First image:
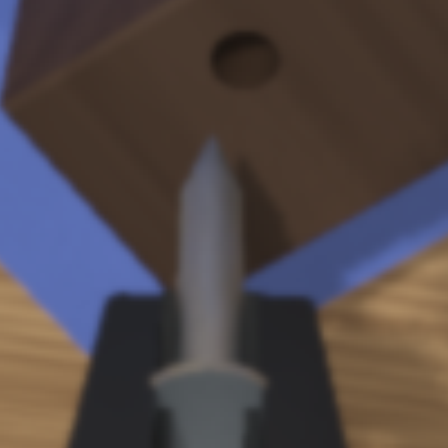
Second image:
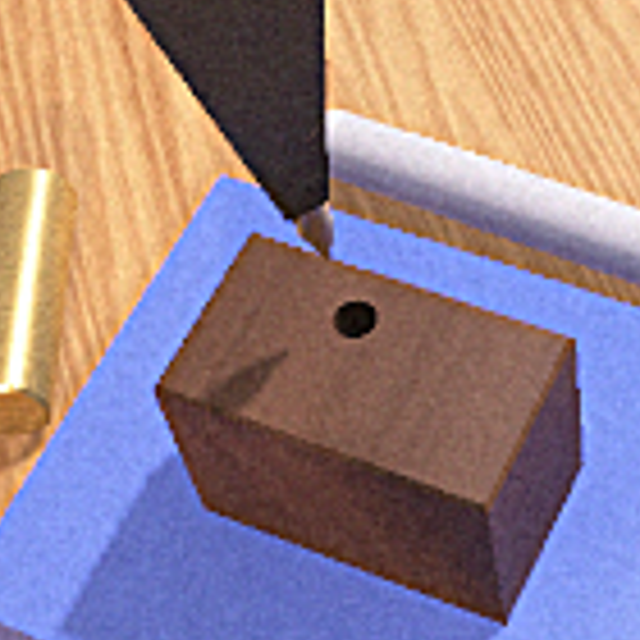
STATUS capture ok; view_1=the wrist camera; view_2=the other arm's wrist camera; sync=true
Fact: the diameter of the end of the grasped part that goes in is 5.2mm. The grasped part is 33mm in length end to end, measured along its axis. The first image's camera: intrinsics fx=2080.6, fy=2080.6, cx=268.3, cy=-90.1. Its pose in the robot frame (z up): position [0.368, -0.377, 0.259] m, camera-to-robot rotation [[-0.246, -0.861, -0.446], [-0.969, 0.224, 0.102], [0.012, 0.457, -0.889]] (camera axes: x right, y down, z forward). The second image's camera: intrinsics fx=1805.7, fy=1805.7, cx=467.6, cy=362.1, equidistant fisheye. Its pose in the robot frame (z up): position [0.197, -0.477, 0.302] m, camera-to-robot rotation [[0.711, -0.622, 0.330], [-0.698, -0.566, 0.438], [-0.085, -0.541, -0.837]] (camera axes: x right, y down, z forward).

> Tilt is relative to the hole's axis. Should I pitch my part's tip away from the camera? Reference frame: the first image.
Yes.
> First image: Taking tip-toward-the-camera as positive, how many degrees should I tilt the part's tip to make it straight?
-5 degrees
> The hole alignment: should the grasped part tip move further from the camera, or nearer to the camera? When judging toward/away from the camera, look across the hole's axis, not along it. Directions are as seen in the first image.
Nearer
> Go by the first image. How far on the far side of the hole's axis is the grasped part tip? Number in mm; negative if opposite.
+0.7
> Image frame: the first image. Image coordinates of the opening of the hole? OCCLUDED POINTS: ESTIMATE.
x=244, y=60
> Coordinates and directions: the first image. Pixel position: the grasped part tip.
x=212, y=140
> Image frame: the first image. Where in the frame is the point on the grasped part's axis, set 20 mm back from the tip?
x=210, y=301
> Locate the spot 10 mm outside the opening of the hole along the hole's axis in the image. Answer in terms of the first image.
x=244, y=120
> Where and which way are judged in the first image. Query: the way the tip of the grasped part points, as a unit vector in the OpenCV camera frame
[-0.01, -0.54, 0.84]
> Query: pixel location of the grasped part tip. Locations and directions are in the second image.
x=328, y=257
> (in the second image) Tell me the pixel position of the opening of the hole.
x=354, y=319
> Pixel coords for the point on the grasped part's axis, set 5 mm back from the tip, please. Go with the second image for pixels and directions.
x=320, y=237
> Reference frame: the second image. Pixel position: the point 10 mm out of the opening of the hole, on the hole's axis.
x=344, y=277
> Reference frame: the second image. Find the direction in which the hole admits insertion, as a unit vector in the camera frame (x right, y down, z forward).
[0.09, 0.54, 0.84]
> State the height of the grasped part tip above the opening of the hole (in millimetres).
12.0
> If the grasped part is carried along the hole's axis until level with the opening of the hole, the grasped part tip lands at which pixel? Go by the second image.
x=341, y=307
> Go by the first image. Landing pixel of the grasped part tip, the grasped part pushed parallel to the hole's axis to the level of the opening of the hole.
x=214, y=67
